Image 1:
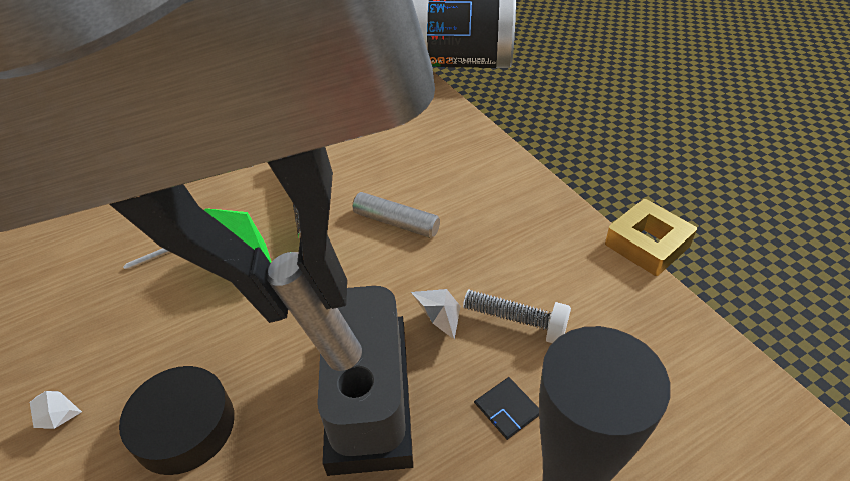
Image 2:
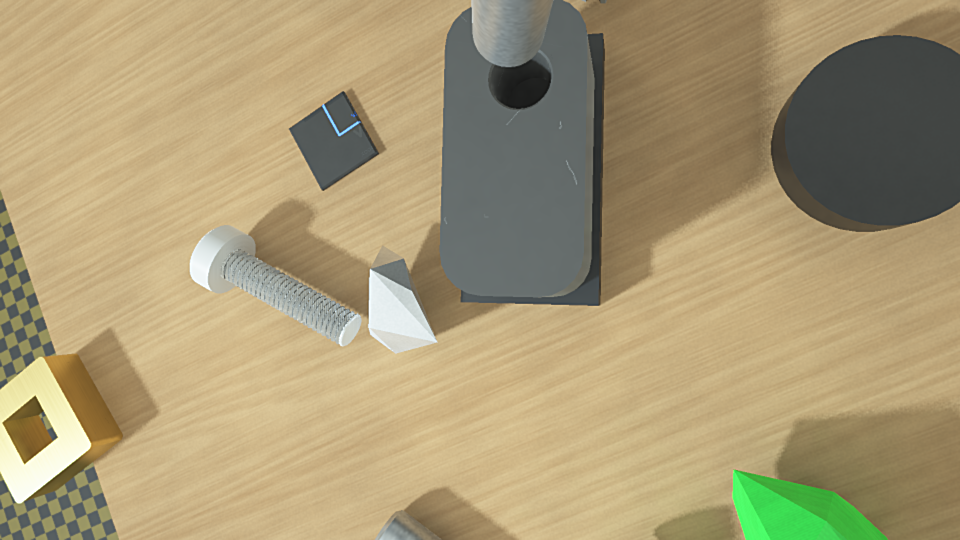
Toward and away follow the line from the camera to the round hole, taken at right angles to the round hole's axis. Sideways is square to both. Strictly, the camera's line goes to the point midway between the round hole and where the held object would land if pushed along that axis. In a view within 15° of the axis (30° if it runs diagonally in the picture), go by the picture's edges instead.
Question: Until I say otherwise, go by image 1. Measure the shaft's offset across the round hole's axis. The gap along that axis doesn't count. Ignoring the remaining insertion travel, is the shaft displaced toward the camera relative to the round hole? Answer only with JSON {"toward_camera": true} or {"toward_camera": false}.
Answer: {"toward_camera": true}
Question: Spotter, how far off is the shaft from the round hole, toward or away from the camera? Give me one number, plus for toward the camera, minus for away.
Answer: +1.5 mm
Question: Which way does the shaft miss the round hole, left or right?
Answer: left
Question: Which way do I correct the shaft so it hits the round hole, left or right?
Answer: right
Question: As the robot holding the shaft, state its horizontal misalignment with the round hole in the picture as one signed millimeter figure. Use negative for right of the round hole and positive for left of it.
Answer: +1.6 mm
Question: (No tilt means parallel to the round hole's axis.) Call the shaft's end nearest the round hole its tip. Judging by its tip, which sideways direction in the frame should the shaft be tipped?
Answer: Left
